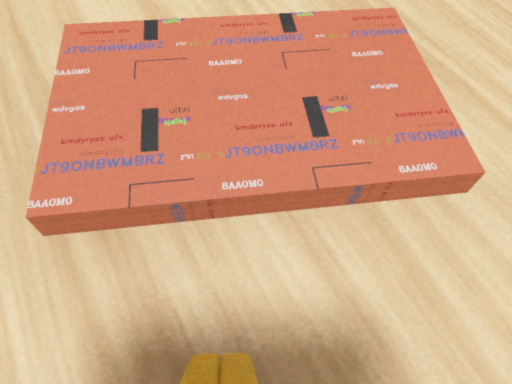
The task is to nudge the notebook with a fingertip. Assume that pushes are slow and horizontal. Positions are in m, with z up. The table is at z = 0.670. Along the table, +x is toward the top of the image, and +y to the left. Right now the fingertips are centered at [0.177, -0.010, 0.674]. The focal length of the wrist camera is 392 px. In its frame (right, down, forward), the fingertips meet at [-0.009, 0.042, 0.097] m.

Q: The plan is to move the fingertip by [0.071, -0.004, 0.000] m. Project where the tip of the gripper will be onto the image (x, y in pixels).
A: [243, 139]

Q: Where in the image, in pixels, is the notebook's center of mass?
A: [249, 101]

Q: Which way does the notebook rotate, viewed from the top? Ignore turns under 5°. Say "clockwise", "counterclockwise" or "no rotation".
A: no rotation

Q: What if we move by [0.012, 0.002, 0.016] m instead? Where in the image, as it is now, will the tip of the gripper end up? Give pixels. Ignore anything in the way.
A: [212, 293]
